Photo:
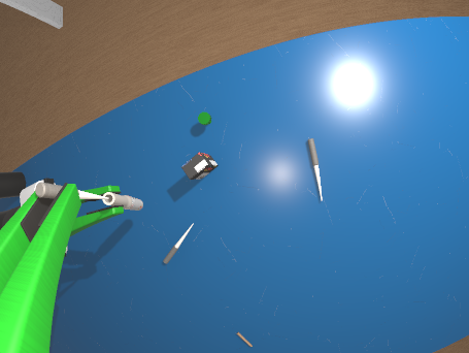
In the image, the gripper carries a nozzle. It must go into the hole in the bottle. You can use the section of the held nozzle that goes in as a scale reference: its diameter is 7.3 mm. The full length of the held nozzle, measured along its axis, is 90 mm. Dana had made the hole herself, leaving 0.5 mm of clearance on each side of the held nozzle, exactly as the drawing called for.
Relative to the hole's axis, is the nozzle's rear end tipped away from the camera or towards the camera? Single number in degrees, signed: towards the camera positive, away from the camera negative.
-10
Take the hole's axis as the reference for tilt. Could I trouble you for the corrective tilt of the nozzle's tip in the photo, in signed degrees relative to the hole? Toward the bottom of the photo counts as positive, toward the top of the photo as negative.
+3°
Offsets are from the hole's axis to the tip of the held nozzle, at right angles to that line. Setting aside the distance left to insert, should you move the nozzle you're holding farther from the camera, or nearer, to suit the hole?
Farther
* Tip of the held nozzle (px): (108, 198)
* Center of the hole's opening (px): (108, 198)
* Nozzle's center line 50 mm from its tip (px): (76, 194)
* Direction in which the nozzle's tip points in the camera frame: [0.19, 0.08, 0.98]
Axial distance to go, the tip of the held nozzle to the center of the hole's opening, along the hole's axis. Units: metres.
Unclear from this far: probably 0.0000 to 0.0200 m. A closer look would settle it.
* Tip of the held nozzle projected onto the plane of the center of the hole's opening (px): (111, 199)
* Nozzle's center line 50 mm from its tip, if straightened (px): (86, 193)
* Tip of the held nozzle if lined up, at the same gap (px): (104, 197)
